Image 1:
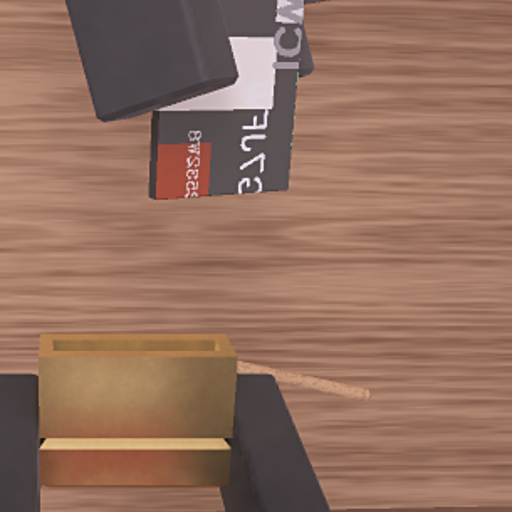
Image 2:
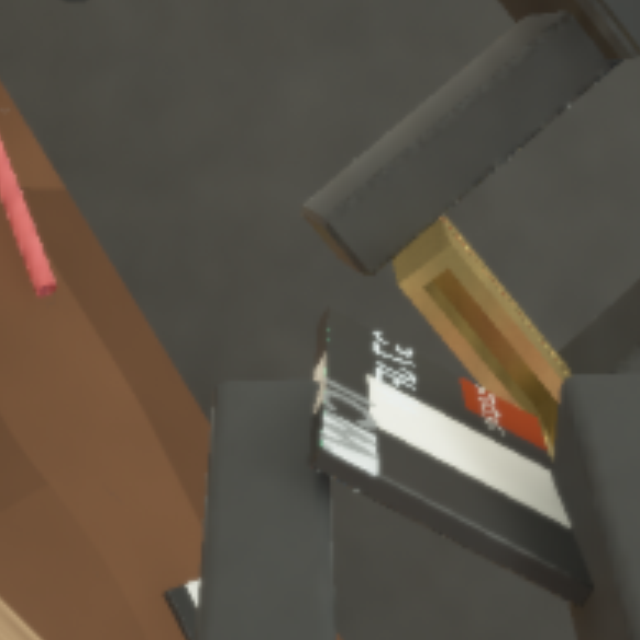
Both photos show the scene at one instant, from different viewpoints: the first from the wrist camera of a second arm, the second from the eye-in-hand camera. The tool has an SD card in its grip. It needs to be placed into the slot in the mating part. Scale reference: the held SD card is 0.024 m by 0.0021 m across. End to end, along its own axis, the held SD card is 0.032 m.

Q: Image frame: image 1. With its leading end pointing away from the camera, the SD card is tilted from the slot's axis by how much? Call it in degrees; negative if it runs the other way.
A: -2

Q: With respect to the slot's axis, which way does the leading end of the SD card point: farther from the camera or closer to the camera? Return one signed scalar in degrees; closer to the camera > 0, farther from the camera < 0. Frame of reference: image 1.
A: +2

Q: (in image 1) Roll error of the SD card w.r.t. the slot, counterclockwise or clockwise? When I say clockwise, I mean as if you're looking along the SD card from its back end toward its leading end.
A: counterclockwise

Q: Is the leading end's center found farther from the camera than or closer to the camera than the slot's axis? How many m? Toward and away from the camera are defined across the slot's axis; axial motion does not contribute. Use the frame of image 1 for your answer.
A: farther, 0.0063 m

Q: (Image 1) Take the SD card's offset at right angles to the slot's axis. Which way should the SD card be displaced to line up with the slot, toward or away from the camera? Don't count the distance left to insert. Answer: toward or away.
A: toward

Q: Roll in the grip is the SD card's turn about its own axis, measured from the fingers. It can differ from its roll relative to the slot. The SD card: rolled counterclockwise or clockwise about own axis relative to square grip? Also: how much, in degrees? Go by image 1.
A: clockwise, 30°

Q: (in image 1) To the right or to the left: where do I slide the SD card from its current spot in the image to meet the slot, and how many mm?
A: To the left, 11.8 mm
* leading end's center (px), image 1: [220, 194]
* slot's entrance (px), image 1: [135, 345]
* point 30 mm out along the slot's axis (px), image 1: [141, 153]
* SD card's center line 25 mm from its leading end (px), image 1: [231, 23]
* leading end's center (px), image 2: [427, 370]
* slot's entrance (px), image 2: [502, 359]
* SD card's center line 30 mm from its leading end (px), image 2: [450, 515]
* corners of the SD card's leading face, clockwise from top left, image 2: [327, 305], [536, 416], [526, 433], [317, 322]
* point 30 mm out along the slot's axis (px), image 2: [549, 469]
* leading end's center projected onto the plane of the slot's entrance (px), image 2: [408, 298]
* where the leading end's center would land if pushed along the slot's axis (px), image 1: [212, 334]

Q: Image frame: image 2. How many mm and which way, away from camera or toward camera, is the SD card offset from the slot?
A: 10.7 mm toward the camera.

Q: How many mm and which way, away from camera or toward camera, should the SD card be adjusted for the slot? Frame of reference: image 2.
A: 10.7 mm away from the camera.

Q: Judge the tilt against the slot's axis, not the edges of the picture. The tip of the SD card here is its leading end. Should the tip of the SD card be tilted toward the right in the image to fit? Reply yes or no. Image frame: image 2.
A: no
